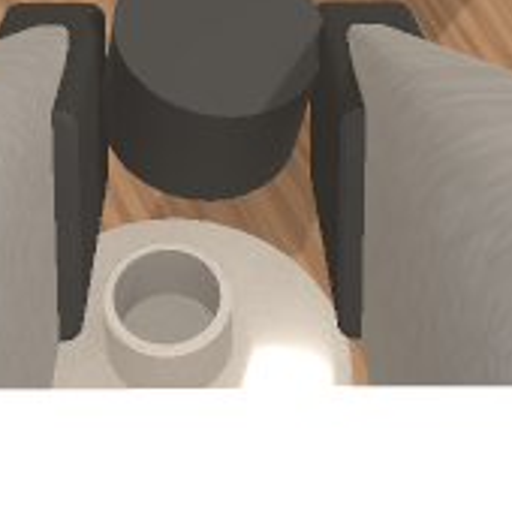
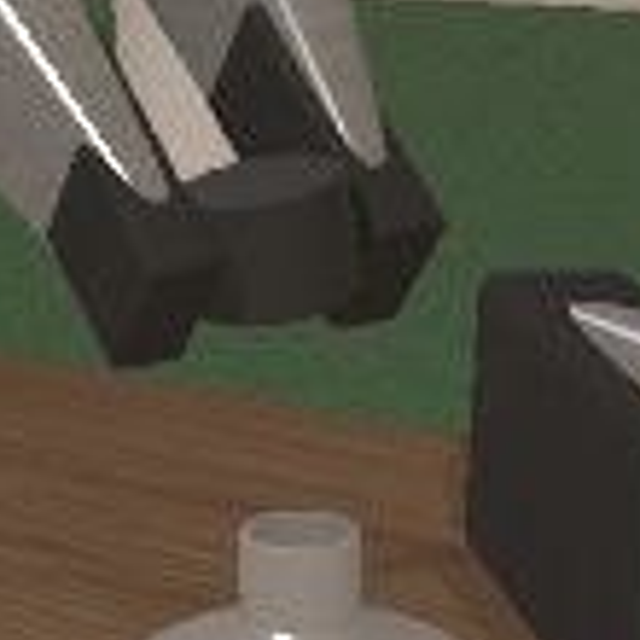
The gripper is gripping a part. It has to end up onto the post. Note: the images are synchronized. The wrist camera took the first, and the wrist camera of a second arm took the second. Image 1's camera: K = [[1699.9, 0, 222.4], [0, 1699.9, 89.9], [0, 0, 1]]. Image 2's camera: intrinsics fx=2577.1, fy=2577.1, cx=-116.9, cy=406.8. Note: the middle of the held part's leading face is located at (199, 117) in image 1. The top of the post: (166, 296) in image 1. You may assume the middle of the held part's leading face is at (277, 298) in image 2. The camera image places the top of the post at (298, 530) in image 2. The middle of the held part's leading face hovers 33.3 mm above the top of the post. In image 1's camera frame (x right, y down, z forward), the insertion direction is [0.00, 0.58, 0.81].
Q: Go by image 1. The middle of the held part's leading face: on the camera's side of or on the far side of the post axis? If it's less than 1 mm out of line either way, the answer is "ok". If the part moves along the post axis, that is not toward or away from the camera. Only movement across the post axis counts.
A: Far side
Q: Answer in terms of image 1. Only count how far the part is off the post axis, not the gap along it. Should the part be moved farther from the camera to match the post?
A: No
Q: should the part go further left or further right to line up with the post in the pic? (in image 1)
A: further left
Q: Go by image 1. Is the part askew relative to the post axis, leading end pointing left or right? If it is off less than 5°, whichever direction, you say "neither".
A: Left
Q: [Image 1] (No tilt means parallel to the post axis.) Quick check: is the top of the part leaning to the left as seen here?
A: No.
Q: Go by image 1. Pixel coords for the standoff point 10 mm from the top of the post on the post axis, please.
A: (164, 254)
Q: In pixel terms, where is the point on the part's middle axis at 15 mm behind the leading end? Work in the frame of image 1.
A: (218, 32)
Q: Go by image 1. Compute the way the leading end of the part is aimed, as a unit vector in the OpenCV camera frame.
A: [-0.14, 0.57, 0.81]
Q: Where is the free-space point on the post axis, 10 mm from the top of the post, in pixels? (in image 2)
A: (297, 458)
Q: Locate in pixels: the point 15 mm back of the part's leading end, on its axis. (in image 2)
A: (260, 186)
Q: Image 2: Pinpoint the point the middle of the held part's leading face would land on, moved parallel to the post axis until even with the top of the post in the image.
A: (282, 543)
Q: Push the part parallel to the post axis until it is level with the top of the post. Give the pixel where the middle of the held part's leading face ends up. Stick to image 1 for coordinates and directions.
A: (201, 273)
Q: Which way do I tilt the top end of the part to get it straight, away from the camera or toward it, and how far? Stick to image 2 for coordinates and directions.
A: Away from the camera, 4 degrees
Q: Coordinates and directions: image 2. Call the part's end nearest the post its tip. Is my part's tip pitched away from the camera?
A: Yes.
